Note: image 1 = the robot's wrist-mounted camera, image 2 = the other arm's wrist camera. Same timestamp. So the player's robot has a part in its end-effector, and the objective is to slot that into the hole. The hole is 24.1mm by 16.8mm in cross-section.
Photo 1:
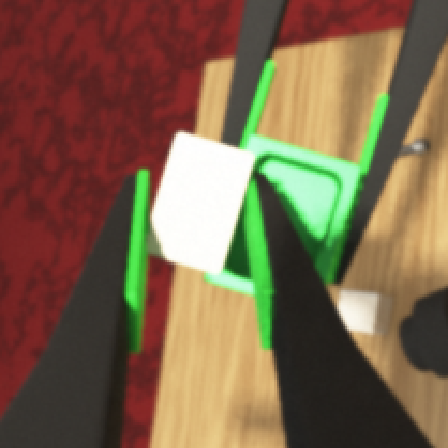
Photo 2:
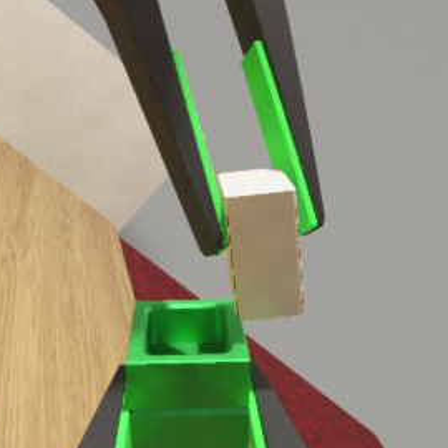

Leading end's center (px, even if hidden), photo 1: [197, 207]
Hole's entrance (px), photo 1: [283, 223]
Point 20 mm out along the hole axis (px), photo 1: [282, 218]
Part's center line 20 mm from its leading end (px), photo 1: [198, 204]
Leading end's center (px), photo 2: [264, 298]
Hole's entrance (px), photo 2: [186, 327]
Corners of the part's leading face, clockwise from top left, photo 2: [229, 285], [288, 278], [304, 314], [237, 322]
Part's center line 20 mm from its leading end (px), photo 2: [256, 205]
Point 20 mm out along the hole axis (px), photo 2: [184, 233]
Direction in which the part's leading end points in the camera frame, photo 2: [0.11, 0.90, 0.43]
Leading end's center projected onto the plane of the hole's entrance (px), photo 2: [264, 321]
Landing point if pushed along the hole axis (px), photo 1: [200, 209]
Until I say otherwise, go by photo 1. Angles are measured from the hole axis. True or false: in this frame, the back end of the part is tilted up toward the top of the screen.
False
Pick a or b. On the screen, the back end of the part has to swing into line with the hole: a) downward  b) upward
b
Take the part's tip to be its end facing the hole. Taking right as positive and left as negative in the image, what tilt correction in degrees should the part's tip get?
6°
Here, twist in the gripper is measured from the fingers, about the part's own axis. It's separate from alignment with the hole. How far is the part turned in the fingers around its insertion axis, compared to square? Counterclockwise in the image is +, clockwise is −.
-18°
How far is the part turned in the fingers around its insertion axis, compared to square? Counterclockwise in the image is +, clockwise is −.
-18°
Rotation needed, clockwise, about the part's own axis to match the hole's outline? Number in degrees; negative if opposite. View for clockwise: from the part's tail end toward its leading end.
1
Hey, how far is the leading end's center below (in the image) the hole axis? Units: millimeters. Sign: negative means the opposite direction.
-2.7
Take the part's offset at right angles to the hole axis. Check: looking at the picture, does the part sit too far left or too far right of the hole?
Too far left
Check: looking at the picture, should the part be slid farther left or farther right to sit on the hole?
Farther right
